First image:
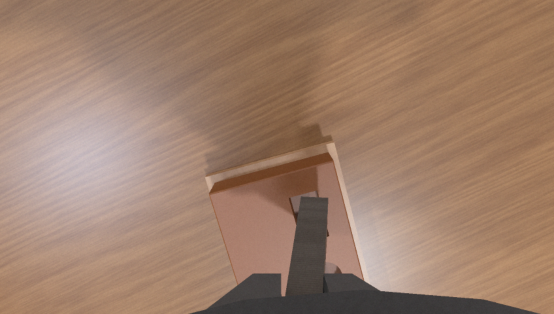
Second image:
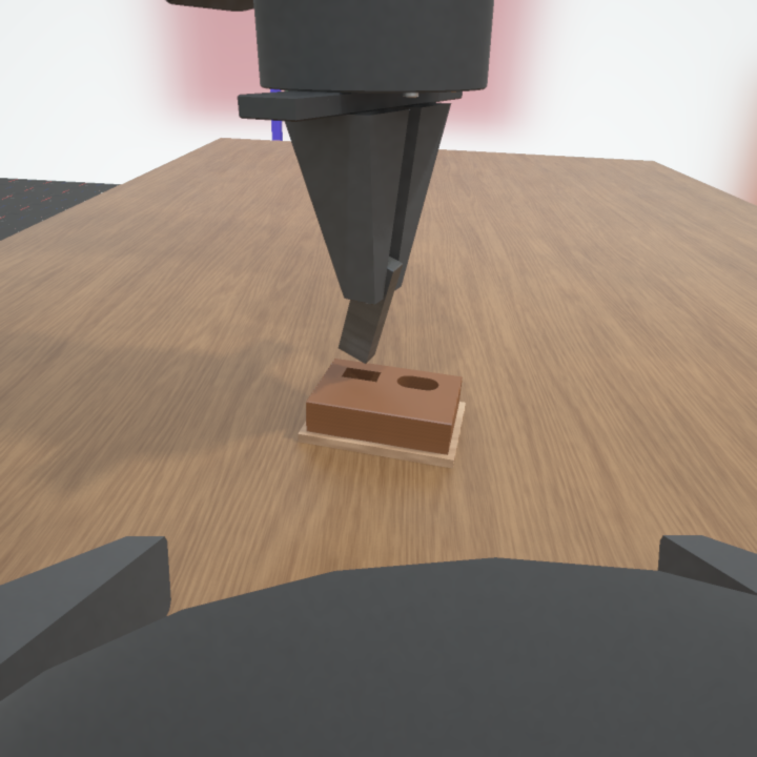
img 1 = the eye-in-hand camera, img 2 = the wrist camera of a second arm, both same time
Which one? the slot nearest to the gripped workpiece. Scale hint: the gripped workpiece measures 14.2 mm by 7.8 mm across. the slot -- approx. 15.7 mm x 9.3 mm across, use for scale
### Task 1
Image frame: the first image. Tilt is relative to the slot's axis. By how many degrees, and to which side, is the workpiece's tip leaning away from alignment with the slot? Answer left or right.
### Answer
11.2 degrees, right
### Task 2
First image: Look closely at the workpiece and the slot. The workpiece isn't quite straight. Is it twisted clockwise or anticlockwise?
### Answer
clockwise
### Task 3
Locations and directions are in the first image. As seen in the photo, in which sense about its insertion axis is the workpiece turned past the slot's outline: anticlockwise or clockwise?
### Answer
clockwise
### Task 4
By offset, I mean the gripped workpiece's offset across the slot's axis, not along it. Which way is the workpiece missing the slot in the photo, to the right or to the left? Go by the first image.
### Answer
It's missing it to the right.
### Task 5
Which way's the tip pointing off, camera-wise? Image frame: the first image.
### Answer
Toward the camera.
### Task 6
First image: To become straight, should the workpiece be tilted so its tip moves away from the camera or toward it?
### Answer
It should be tilted so its tip moves away from the camera.
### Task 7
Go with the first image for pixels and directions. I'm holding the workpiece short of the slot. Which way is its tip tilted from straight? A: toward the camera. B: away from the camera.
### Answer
A
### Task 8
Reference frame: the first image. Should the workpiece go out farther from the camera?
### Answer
Yes
